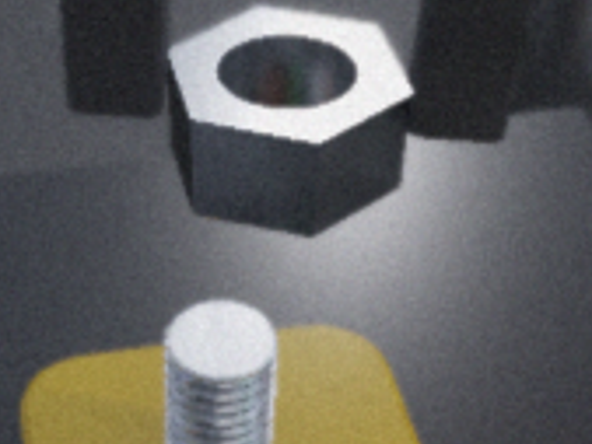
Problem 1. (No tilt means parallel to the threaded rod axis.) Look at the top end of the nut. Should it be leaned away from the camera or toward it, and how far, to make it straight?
Toward the camera, 3.4 degrees
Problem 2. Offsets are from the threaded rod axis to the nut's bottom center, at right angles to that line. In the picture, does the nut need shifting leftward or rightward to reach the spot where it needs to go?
It needs shifting leftward.
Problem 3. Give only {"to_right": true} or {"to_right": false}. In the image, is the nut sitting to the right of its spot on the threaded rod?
{"to_right": true}
